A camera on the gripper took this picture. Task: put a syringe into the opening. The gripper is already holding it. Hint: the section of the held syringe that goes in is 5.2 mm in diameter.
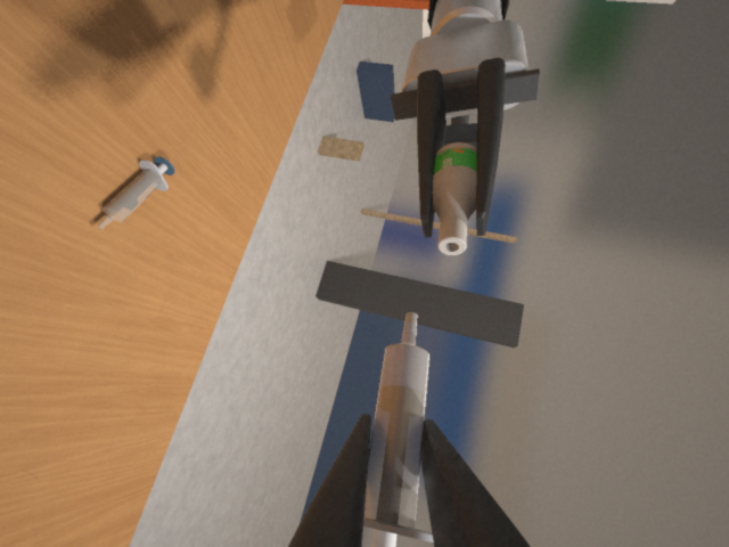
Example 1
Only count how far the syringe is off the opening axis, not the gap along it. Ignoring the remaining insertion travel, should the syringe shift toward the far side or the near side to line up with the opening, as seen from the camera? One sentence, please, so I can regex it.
It should shift toward the near side.
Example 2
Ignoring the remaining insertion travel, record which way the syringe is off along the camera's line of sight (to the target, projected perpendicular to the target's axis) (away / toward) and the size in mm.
Away, 3 mm
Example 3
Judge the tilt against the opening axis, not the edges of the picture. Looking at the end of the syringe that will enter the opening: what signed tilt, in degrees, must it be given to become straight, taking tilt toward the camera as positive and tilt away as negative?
-3°
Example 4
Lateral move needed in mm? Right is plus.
13 mm
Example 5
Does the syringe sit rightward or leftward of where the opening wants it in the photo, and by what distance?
Leftward, 13 mm
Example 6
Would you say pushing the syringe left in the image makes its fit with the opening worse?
Yes
